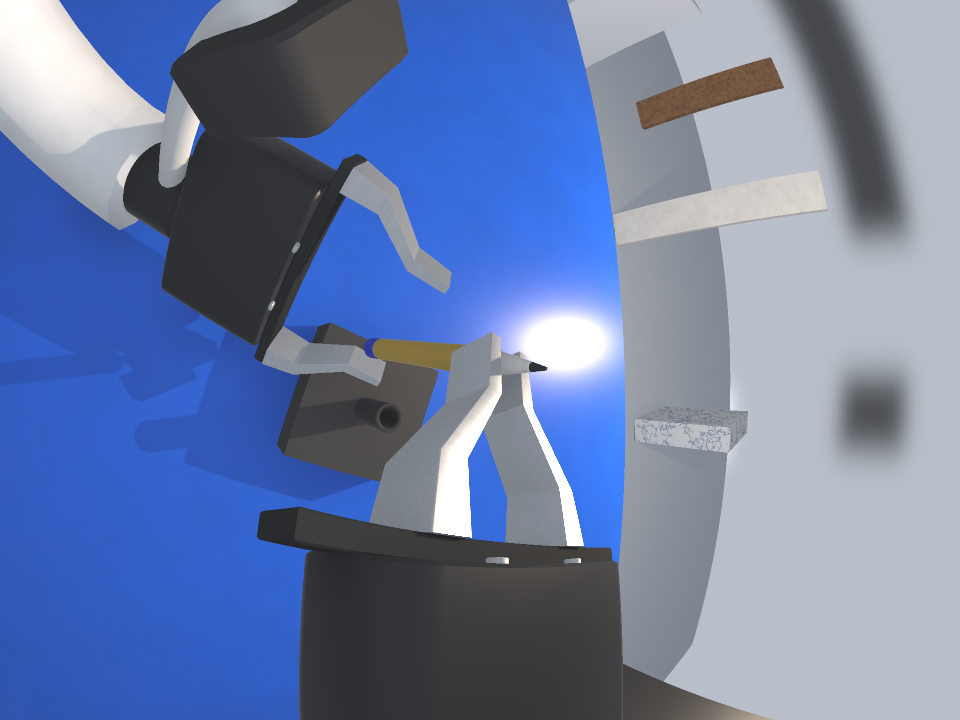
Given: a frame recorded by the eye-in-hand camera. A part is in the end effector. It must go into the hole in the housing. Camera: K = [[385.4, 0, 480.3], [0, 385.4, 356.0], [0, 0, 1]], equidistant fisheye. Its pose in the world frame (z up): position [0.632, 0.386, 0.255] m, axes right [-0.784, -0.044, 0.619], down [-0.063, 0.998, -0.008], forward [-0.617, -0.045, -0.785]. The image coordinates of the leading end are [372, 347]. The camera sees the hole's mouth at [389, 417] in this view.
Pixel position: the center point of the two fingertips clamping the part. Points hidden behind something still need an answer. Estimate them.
[489, 354]

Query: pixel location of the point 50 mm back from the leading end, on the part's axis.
[424, 354]

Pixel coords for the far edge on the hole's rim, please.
[398, 418]

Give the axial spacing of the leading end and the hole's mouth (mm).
2.4 mm

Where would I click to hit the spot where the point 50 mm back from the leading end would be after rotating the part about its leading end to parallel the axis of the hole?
[417, 344]

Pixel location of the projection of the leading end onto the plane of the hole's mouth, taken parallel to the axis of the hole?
[370, 348]

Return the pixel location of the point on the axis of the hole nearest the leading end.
[391, 418]

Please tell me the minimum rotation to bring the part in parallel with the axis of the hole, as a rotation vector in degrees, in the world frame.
[4, 4, 0]

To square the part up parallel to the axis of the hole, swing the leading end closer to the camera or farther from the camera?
farther

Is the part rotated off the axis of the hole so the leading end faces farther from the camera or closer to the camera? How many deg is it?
closer, 4°

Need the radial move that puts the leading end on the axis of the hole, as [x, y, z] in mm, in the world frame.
[-12.9, 37.0, 0.0]

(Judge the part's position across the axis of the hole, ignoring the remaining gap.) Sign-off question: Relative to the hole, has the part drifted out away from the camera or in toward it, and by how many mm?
In toward the camera, 16.3 mm

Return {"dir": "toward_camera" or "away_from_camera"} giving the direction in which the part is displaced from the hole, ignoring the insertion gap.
{"dir": "toward_camera"}

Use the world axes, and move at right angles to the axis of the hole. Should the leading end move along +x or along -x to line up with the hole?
-x

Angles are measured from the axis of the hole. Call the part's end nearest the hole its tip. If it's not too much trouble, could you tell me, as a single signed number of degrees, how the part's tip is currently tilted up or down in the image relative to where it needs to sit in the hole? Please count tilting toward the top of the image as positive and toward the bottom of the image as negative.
+4°

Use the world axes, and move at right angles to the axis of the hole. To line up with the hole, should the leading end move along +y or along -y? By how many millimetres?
+y, 37.0 mm

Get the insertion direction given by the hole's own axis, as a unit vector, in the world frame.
[0.00, 0.00, -1.00]
